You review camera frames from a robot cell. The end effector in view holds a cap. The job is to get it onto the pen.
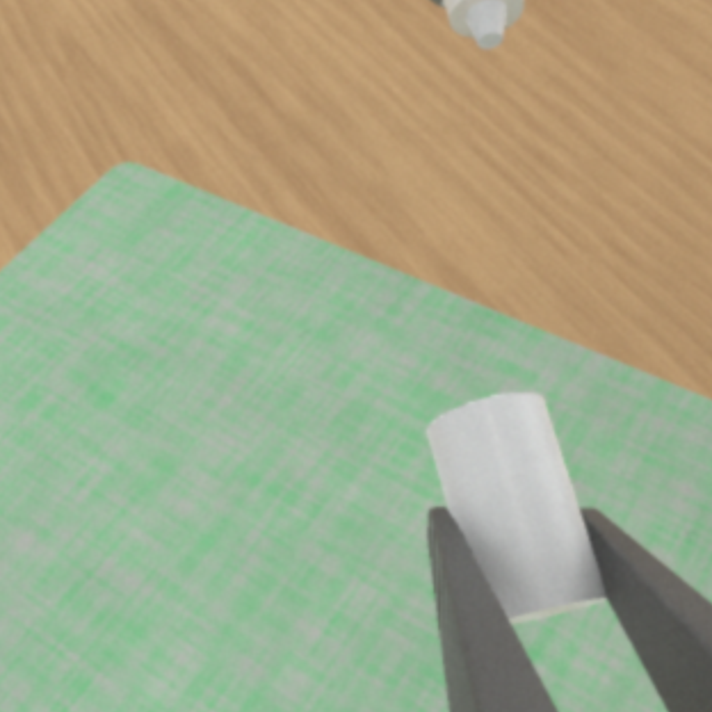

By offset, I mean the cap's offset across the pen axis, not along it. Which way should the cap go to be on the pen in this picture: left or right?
right

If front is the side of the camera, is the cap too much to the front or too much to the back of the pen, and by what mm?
Too much to the back, 1.4 mm.

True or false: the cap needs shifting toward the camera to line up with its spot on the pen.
True

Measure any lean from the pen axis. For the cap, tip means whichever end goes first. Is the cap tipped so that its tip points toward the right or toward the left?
Its tip points toward the left.
